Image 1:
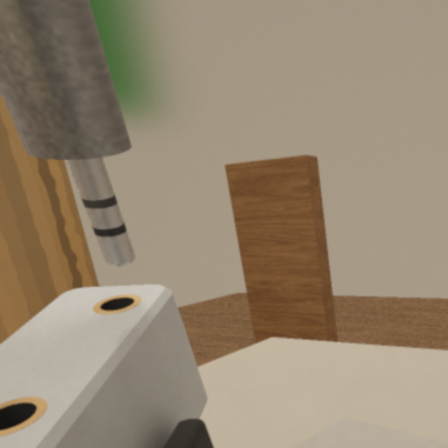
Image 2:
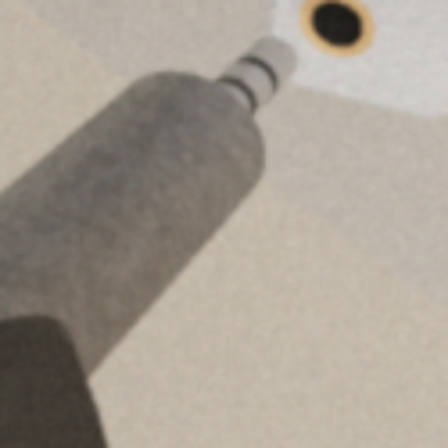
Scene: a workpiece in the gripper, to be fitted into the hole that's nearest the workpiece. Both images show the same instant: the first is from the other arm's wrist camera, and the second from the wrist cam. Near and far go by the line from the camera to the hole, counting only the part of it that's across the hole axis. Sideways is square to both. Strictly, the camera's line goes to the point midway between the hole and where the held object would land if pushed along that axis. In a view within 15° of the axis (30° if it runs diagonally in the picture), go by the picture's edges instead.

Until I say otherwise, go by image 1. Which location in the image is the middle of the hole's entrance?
(117, 304)
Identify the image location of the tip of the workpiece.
(121, 262)
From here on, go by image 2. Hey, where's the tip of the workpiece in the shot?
(278, 55)
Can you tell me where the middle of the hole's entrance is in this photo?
(337, 24)
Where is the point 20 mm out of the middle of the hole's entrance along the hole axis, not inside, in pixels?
(239, 164)
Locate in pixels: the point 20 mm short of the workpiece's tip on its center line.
(143, 186)
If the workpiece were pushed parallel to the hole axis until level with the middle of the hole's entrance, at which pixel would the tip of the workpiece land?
(305, 19)
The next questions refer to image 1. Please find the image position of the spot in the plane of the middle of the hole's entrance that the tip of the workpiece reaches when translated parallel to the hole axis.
(137, 302)
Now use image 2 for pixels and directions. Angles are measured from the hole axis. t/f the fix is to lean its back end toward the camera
false
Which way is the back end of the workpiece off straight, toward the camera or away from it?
Toward the camera, by 2°.
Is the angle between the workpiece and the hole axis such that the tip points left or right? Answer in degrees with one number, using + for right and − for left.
5
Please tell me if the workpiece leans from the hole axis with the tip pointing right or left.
Right
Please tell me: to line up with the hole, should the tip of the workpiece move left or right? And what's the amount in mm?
Right, 2.2 mm
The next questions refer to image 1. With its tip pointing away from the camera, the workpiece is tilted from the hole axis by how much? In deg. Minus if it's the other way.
5
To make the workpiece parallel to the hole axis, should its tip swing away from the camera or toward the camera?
Toward
